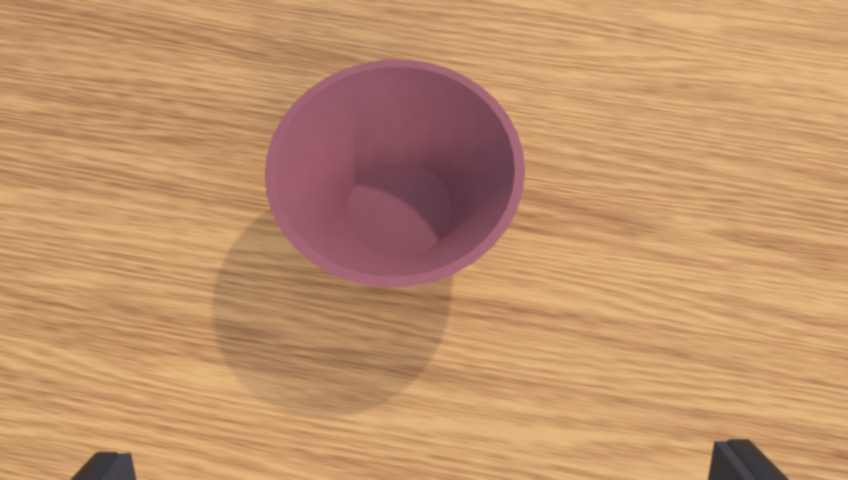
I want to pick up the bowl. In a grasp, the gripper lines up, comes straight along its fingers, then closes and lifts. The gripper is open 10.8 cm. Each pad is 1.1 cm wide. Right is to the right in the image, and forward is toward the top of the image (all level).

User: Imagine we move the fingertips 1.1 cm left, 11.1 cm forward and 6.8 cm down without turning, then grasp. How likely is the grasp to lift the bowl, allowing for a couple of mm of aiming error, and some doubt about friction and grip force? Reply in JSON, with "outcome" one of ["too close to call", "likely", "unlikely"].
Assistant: {"outcome": "likely"}

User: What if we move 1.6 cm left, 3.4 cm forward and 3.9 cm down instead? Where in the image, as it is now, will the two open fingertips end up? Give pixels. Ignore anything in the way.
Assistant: (171, 339) and (563, 332)

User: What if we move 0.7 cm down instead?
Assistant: (153, 475) and (692, 464)

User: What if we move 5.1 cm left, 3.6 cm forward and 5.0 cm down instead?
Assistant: (66, 342) and (433, 336)

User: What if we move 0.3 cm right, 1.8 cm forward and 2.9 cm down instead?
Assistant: (219, 394) and (652, 385)
